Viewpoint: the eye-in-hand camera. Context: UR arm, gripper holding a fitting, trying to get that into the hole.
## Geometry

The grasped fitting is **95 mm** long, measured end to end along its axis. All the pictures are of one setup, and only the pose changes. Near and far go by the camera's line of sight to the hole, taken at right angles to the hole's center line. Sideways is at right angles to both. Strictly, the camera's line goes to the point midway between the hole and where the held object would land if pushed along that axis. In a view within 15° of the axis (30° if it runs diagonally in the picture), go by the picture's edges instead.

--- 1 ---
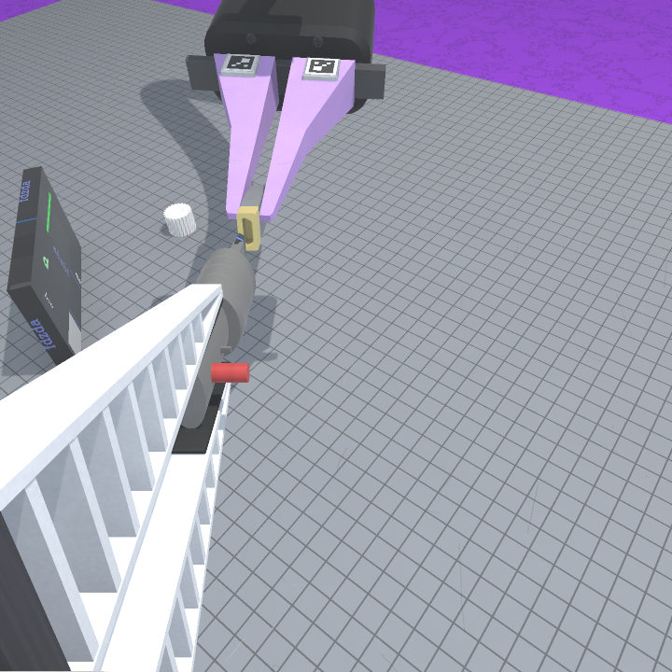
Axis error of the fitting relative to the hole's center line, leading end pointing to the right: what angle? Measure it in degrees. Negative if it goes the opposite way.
0
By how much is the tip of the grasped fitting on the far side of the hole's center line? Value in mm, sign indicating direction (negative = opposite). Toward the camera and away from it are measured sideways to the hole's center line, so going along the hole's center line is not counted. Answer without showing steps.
0.0
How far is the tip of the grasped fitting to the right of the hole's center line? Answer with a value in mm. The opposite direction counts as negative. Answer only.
0.0
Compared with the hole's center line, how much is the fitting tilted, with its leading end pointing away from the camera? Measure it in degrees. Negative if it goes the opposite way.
0
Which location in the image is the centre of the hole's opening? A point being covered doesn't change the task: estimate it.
(247, 232)

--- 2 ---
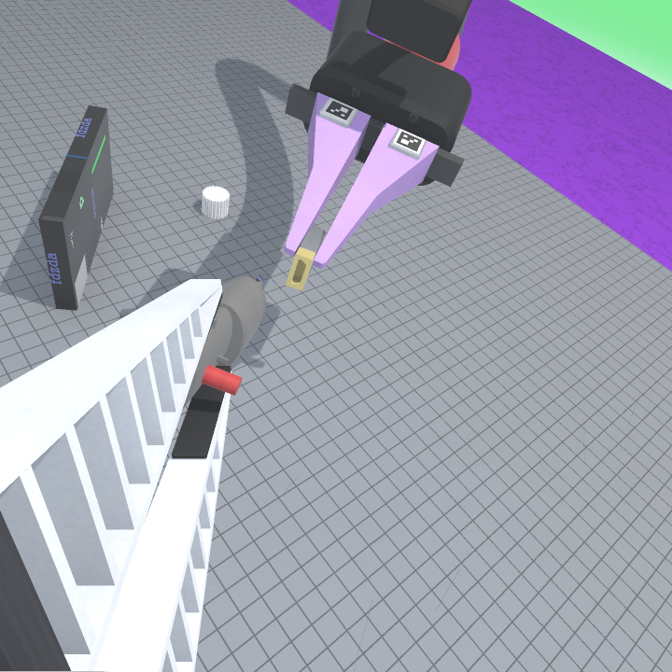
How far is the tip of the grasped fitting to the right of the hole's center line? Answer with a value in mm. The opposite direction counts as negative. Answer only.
-11.4
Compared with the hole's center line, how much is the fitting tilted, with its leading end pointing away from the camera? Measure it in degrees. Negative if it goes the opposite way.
10
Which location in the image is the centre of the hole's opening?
(298, 272)

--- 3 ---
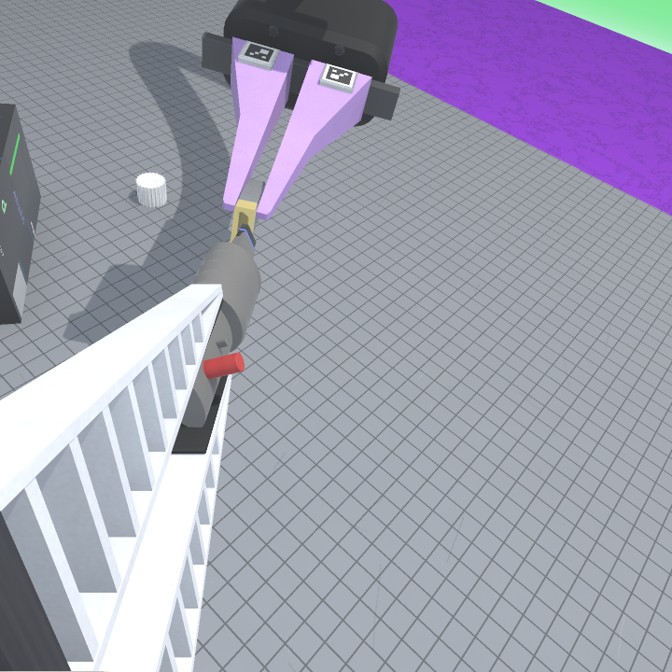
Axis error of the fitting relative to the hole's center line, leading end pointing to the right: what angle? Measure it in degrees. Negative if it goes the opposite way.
1
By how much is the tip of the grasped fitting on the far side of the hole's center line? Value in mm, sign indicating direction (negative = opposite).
-2.8
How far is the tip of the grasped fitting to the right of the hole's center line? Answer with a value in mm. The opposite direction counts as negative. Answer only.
3.7
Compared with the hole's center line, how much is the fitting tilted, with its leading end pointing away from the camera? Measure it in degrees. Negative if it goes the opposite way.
-4
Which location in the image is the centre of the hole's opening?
(242, 226)

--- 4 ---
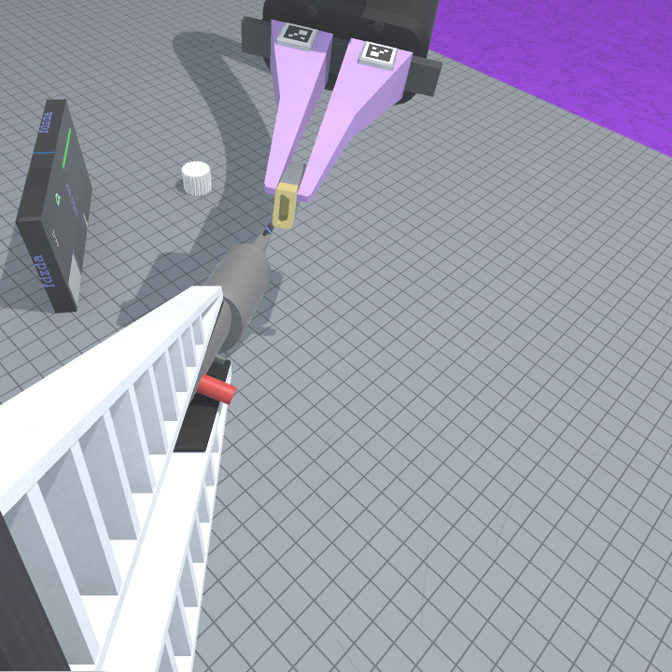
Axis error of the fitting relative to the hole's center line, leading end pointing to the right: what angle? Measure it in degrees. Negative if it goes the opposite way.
4
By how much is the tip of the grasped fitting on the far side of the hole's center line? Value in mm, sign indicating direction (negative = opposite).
4.7
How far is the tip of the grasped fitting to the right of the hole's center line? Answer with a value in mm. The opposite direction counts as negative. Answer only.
-1.8
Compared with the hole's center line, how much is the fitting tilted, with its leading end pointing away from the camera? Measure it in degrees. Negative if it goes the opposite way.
-4
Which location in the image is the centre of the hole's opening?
(283, 209)

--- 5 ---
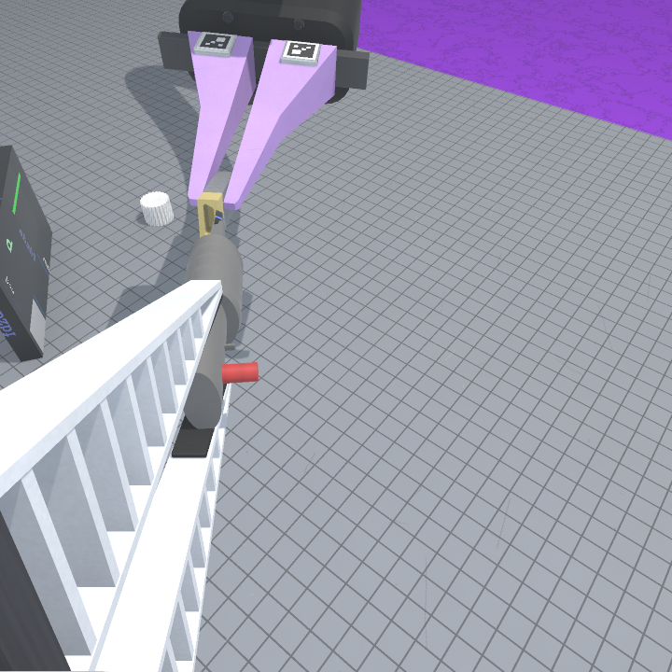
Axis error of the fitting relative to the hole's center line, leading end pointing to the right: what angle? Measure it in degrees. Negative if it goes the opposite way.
-9
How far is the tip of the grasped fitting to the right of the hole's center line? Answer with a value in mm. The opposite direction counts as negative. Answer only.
4.0
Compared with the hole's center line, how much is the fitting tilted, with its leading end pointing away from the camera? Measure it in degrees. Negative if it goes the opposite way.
-3
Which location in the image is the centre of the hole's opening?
(208, 220)
